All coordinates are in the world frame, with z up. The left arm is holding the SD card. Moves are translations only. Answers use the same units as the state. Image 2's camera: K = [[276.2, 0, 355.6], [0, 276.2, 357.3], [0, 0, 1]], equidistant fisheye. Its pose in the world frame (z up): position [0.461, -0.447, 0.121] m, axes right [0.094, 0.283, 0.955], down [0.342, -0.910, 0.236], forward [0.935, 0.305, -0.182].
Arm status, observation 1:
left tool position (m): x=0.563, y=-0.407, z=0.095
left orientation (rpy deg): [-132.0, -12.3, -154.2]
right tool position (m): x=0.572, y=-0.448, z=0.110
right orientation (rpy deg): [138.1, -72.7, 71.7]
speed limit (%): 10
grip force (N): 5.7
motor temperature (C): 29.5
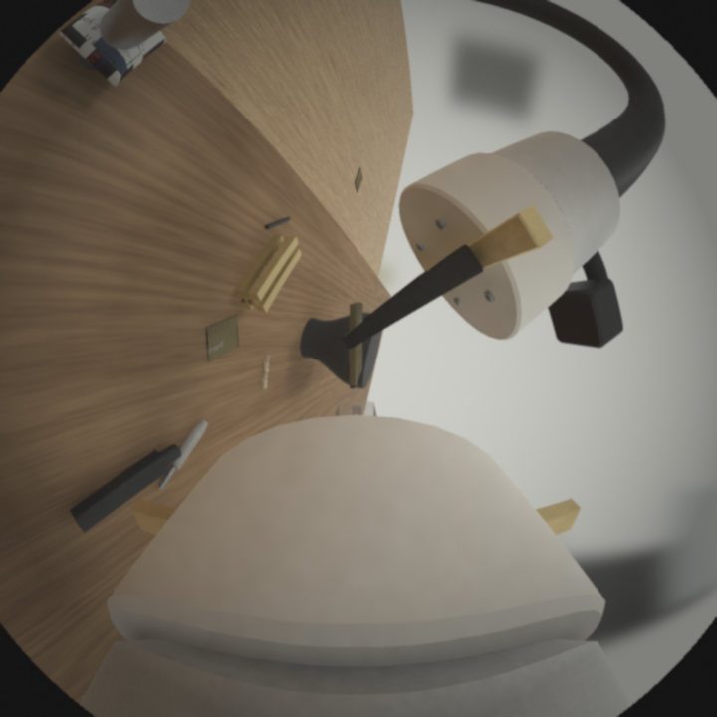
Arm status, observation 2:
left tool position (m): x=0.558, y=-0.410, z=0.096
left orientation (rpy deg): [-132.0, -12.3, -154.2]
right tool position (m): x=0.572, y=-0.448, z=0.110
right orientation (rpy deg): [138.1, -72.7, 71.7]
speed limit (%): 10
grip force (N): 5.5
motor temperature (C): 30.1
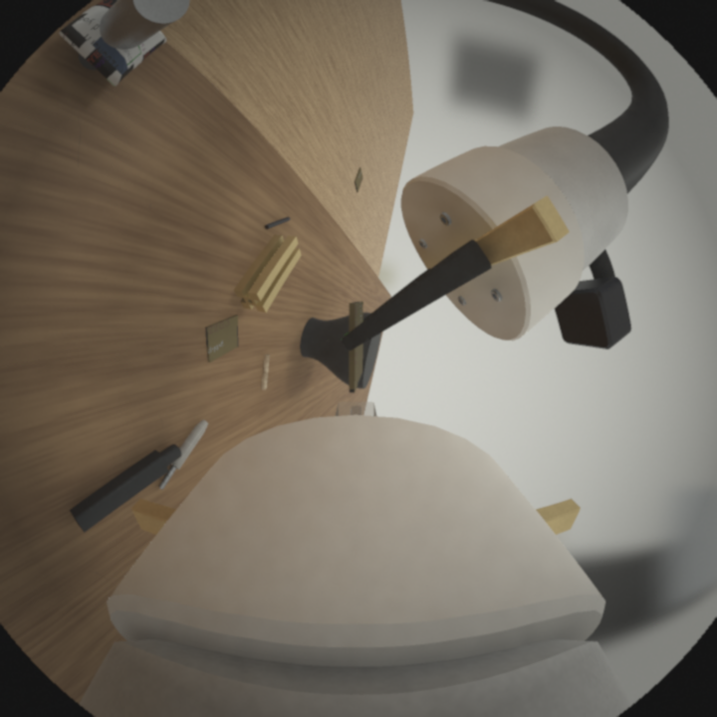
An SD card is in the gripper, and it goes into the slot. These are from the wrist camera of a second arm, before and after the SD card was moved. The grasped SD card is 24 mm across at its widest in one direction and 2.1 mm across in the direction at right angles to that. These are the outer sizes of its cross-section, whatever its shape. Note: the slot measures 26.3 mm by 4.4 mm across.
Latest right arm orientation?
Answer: [138.1, -72.7, 71.7]
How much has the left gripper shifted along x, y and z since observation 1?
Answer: x=-0.005, y=-0.003, z=0.001
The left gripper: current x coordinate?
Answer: 0.558 m
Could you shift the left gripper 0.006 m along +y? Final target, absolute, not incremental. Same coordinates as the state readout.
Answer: x=0.558, y=-0.404, z=0.096
